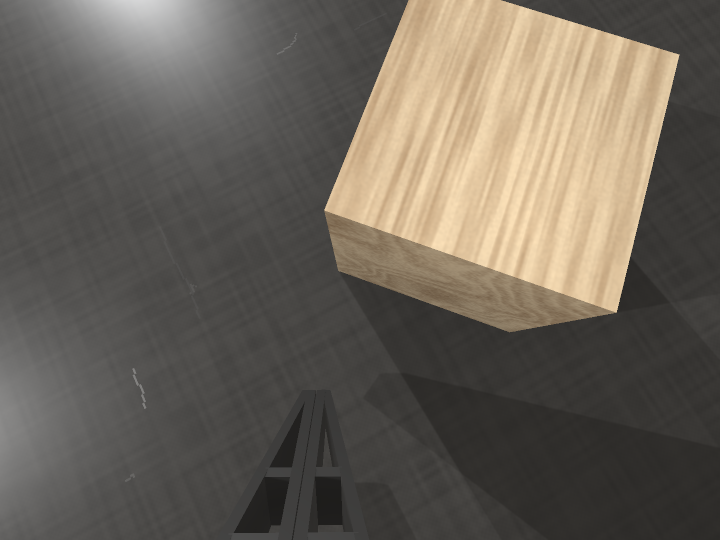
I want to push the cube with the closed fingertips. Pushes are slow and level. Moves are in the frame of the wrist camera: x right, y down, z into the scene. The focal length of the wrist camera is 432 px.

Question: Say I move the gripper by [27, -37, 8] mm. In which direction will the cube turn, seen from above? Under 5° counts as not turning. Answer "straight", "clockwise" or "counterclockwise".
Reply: straight

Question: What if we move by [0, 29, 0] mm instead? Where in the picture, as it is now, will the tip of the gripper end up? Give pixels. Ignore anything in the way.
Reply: [317, 523]

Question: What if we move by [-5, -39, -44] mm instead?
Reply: [244, 212]
